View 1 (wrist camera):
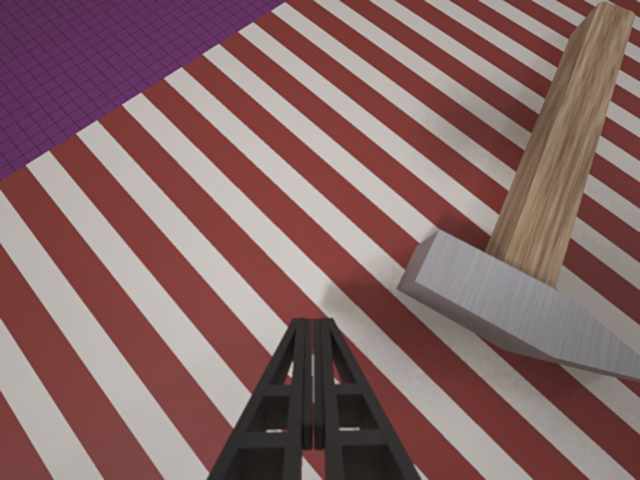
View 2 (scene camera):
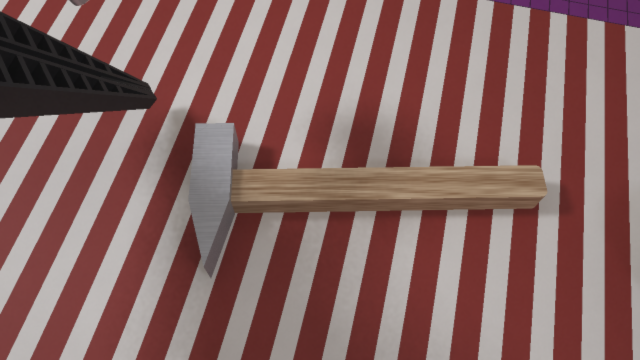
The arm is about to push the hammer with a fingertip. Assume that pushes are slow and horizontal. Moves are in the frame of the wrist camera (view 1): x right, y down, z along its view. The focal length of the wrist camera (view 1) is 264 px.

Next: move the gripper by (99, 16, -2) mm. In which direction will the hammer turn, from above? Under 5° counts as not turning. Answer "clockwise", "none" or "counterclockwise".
none

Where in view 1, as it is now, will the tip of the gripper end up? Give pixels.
(598, 377)
